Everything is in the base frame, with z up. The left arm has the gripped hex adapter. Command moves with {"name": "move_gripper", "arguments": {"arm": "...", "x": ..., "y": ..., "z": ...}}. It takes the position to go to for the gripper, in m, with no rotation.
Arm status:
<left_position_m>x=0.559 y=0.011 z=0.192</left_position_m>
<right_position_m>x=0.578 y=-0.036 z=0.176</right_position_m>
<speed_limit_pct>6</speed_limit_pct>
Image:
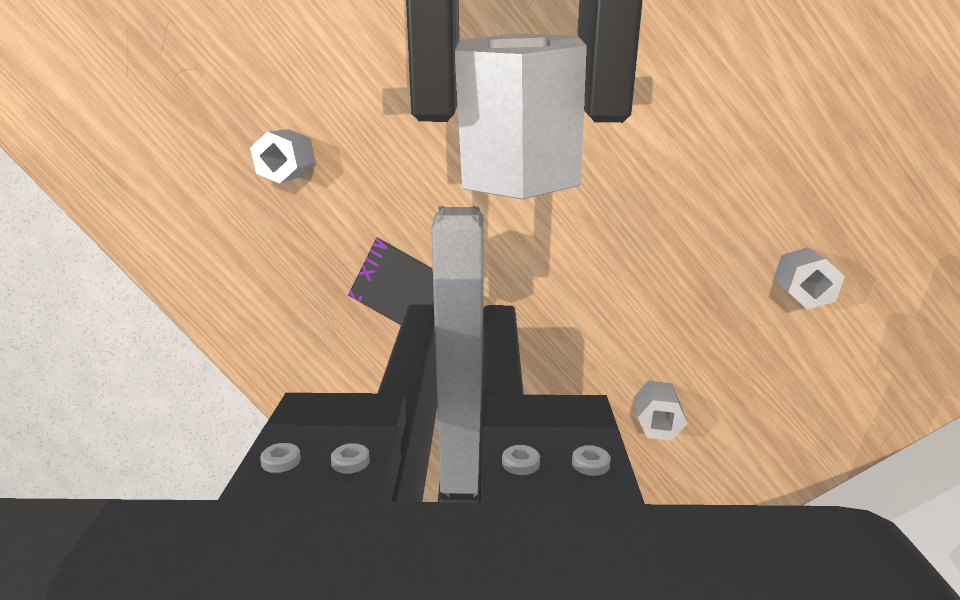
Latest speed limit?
6%
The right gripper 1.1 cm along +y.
{"name": "move_gripper", "arguments": {"arm": "right", "x": 0.578, "y": -0.025, "z": 0.176}}
